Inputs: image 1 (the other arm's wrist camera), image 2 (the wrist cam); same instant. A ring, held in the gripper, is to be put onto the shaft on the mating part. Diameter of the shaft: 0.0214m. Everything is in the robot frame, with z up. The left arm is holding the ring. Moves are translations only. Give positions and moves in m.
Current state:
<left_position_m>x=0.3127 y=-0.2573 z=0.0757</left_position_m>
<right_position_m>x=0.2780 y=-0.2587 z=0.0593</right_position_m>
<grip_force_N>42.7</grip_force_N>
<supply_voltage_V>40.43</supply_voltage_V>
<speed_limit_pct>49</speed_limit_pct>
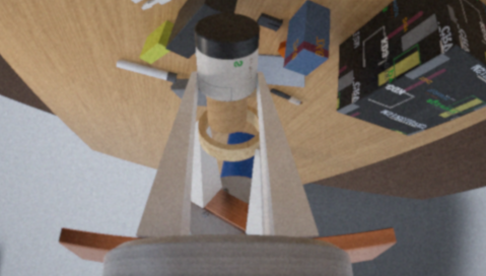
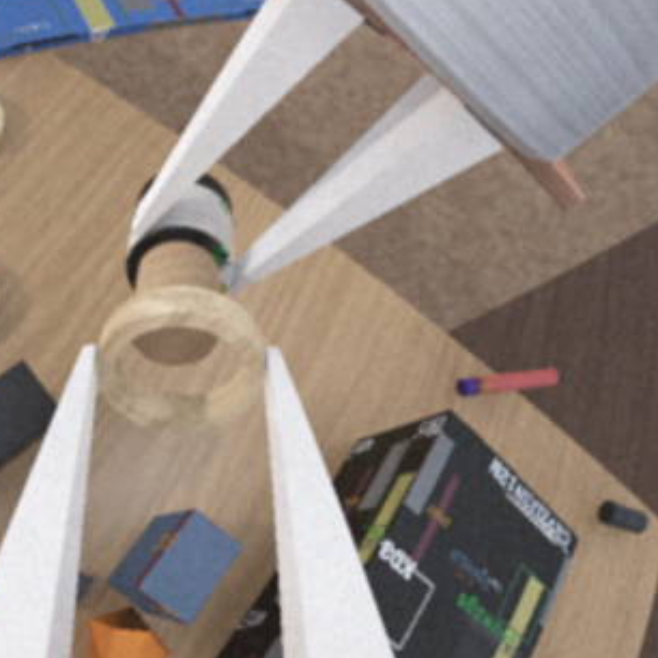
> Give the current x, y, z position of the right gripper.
x=0.2780 y=-0.2587 z=0.0593
